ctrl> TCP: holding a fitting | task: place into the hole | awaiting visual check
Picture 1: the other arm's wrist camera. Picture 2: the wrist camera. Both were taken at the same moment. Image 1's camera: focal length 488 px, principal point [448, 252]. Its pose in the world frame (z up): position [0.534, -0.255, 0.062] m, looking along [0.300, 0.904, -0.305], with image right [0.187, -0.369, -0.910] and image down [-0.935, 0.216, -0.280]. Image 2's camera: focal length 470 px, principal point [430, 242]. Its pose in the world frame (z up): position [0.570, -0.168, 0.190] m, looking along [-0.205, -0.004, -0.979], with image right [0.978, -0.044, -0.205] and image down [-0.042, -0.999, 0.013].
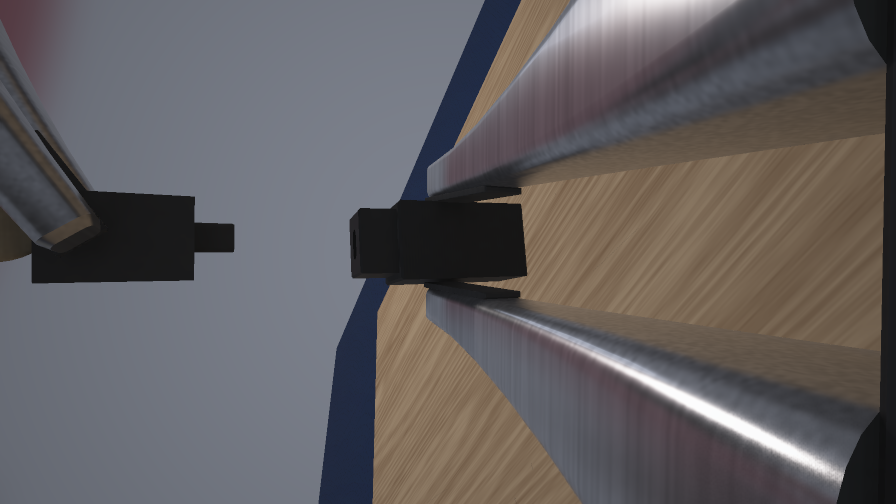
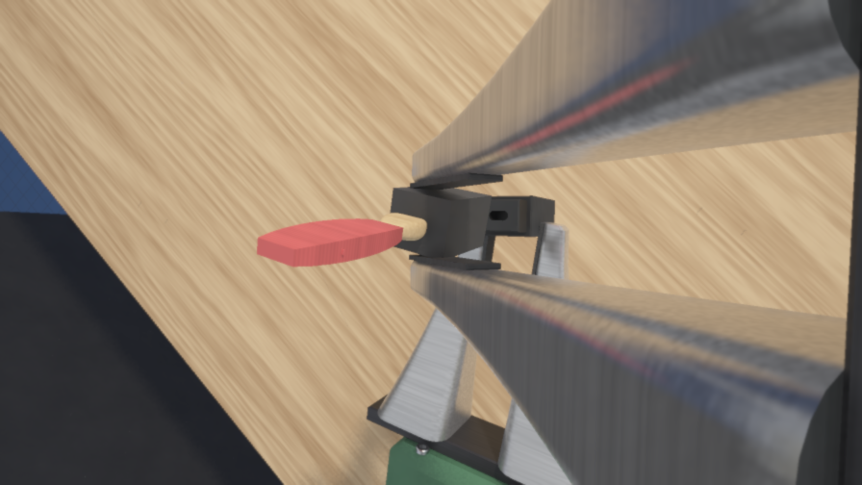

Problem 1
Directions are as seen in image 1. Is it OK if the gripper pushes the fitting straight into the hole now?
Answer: No. Tilt the fitting's back end 6 degrees further from the camera, pivoting on its leading end. Turn it 12 degrees anticlockwise, as seen from its back end. Shift the fitting 1.2 mm toward the bottom of the picture. Then guide it straight in.
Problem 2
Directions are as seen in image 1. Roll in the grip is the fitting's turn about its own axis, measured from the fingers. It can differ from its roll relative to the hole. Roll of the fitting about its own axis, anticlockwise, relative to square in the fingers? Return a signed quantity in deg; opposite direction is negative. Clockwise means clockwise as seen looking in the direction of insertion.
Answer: -12
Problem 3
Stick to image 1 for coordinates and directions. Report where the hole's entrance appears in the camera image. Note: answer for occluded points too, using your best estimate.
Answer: [354, 244]
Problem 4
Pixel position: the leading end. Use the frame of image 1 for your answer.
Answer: [233, 238]
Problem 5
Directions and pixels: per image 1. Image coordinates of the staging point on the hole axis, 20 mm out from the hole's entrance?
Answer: [245, 244]
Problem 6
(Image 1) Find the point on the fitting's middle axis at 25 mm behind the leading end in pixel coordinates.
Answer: [60, 235]
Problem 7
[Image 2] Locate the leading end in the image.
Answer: [472, 212]
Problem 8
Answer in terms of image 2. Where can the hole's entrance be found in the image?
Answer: [498, 215]
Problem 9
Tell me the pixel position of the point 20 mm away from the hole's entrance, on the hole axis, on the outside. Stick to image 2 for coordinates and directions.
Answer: [470, 213]
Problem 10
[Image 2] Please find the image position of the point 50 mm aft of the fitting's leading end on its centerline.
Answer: [345, 237]
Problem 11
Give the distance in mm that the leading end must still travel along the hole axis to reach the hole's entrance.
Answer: 21.9 mm
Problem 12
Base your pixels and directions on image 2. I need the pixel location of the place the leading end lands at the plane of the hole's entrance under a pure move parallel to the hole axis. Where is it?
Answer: [502, 215]
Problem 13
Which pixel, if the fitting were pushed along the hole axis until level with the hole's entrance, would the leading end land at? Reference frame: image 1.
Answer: [354, 238]
